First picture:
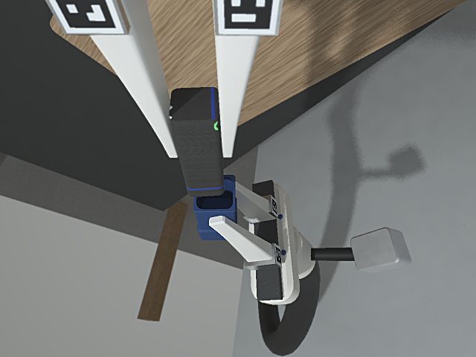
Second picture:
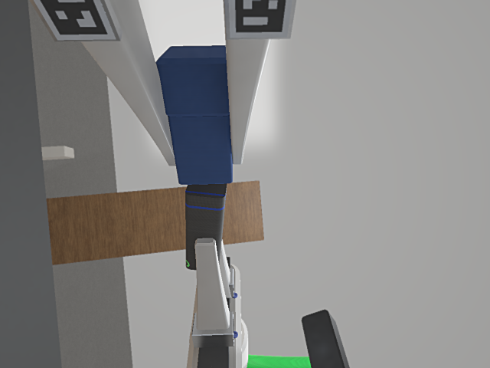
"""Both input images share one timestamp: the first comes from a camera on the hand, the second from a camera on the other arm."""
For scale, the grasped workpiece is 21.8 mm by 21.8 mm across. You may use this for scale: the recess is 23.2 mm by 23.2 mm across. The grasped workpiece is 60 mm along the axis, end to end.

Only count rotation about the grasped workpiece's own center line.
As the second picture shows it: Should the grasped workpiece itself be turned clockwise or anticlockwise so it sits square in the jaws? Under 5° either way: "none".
none
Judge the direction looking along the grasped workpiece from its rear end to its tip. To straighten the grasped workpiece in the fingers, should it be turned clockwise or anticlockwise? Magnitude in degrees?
clockwise, 3°
